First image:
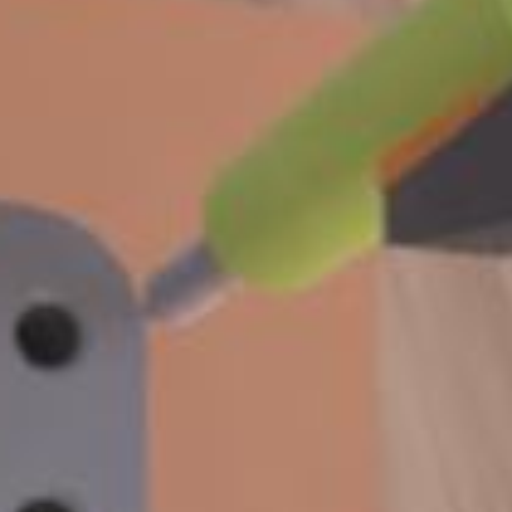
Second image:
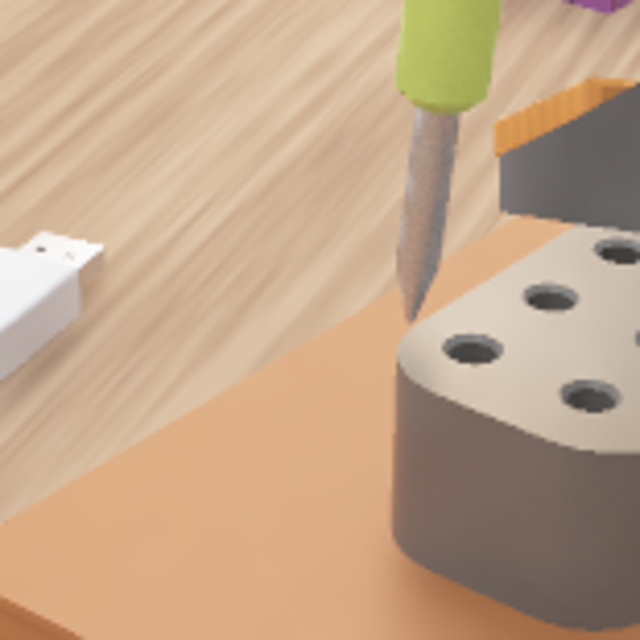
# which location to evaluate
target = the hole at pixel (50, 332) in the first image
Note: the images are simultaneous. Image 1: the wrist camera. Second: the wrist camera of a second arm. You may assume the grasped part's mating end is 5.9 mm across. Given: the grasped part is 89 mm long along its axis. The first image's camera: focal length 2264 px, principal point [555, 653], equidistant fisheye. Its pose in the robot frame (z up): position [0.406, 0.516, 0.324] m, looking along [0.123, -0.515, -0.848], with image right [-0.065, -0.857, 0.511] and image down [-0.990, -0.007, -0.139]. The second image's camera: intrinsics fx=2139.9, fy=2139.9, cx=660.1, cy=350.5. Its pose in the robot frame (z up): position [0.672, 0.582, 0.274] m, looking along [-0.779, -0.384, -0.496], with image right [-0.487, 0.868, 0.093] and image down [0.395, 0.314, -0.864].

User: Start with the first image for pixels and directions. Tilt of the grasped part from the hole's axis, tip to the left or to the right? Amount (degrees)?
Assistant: 3° right

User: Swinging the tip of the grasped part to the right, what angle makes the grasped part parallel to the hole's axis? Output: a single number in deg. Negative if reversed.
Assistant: -3

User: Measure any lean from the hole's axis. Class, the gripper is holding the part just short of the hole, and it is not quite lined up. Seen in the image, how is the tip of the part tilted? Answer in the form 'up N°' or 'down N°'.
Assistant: up 3°

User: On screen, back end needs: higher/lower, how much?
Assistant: Higher, 3°

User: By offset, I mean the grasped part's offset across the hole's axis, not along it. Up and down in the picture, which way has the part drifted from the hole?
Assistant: Up

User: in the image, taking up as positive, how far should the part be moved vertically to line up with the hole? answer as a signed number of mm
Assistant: -2.6 mm

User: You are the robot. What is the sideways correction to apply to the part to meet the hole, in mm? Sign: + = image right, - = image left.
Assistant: -8.7 mm

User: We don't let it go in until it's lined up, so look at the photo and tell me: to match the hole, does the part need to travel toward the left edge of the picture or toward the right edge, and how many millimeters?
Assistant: Toward the left edge, 8.7 mm
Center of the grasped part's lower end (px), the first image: [146, 314]
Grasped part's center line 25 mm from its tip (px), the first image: [235, 247]
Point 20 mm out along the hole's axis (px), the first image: [125, 269]
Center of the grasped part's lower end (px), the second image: [409, 322]
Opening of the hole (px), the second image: [473, 348]
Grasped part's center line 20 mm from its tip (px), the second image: [428, 187]
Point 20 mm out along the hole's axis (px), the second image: [480, 213]
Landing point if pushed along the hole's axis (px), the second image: [409, 333]
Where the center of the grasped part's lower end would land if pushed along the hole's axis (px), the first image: [140, 318]

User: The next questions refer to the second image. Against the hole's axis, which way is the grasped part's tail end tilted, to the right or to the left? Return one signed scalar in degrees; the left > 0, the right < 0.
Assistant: -5

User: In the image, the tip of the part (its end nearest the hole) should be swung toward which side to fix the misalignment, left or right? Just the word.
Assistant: right
